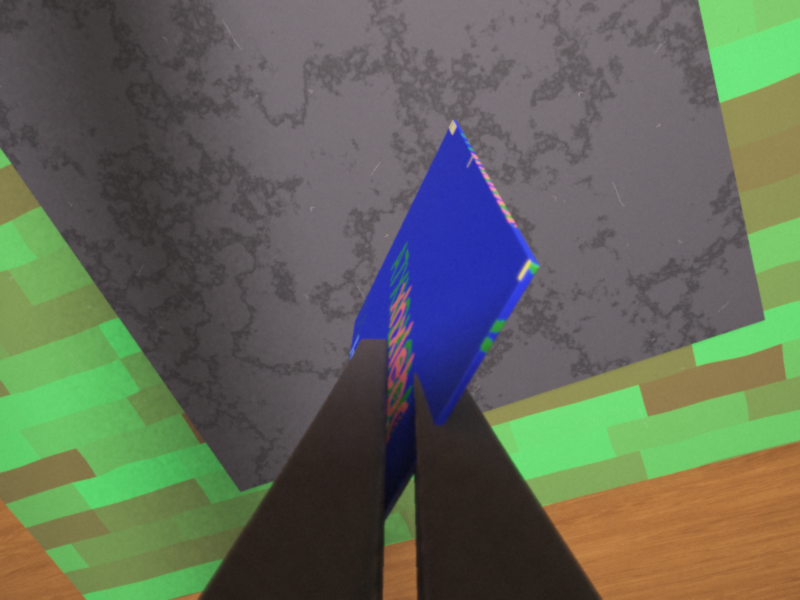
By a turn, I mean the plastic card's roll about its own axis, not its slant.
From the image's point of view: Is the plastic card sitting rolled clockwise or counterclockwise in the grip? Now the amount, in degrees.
Clockwise, 25 degrees
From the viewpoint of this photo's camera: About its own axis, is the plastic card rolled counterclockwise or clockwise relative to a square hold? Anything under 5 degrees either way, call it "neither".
Clockwise
